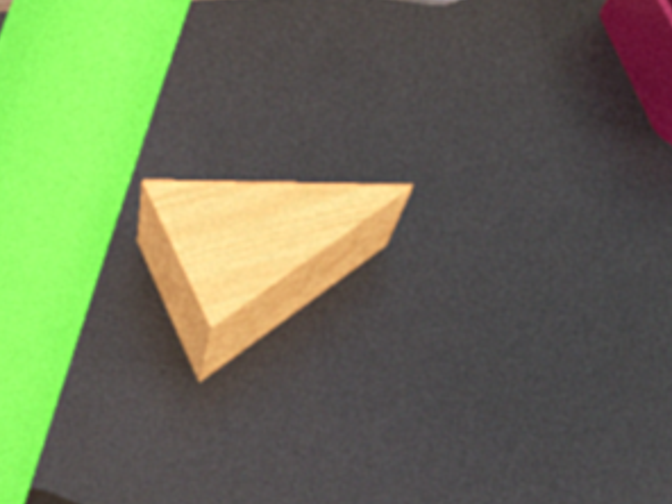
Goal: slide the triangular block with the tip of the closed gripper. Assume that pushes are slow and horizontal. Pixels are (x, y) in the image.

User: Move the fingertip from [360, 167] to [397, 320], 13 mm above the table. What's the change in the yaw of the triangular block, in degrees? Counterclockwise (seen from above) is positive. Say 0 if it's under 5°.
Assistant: -57
